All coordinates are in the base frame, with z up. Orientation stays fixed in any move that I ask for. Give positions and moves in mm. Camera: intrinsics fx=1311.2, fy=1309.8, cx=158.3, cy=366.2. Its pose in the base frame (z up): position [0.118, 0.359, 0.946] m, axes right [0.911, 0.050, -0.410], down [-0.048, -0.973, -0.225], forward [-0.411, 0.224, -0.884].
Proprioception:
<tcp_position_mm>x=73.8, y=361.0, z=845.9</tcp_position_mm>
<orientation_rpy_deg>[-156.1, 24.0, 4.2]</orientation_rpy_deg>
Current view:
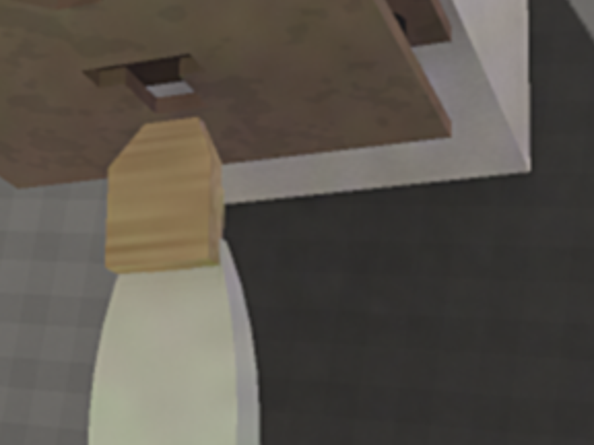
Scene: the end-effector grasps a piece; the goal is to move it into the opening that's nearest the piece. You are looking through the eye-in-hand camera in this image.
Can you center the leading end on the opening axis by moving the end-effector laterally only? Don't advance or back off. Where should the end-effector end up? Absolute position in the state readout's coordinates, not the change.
x=70.7, y=361.0, z=844.6
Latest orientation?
[-156.1, 24.0, 4.2]
